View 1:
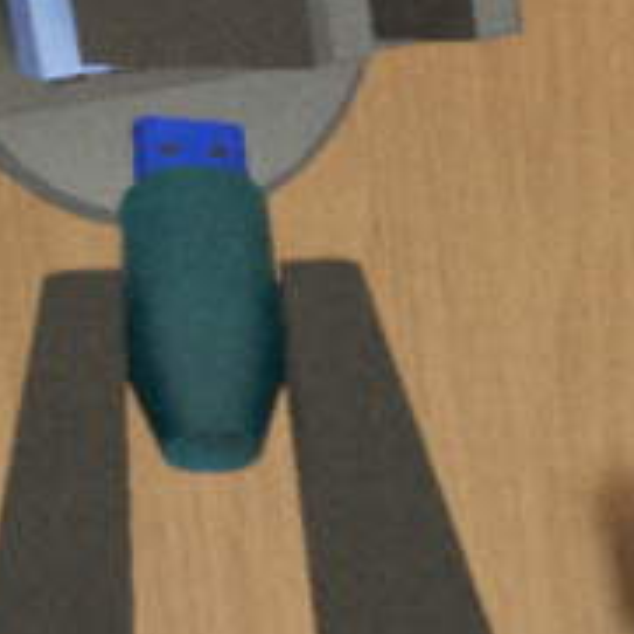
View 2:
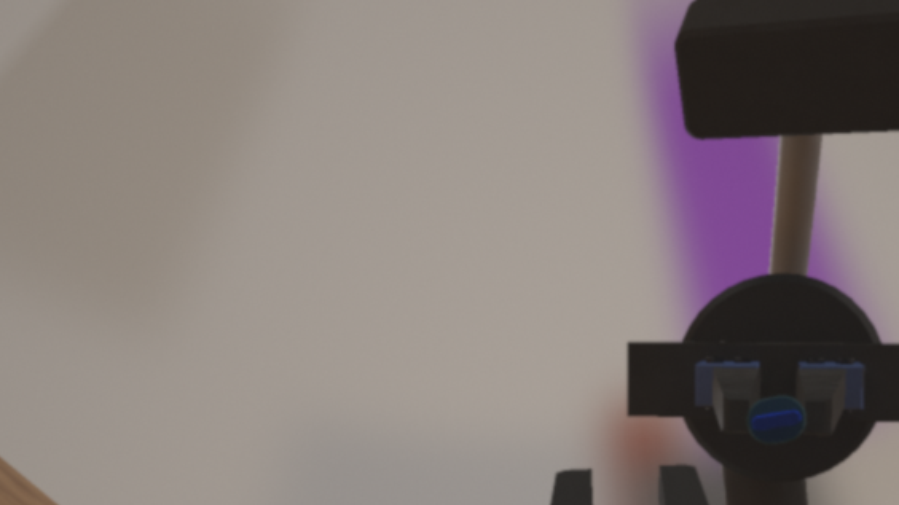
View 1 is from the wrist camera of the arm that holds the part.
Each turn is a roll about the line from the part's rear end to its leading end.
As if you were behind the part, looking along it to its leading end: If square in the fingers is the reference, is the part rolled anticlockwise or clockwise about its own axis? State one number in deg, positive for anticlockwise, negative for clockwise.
-11
